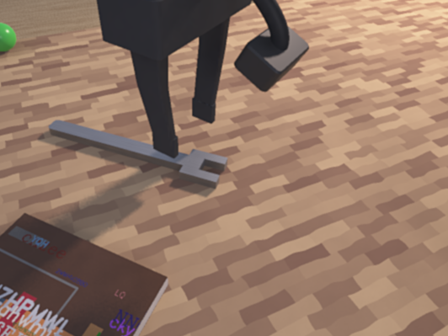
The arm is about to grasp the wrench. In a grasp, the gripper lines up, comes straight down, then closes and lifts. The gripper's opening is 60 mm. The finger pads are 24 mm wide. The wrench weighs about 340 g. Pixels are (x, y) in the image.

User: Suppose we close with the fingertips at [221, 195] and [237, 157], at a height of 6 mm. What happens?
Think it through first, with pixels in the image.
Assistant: Way in: clear.
The fingers overlap it by 5 mm from their tips.
Width at the pads: 38 mm
Once gripped, the pads press on it head-on.
Weight: about 340 g
Center of mass: [140, 150], 95 mm horizontally from the middle of where it's gripped
That's more twist than the pads can resist.
Answer: It swings in the fingers, since they grip too far from its center of mass.
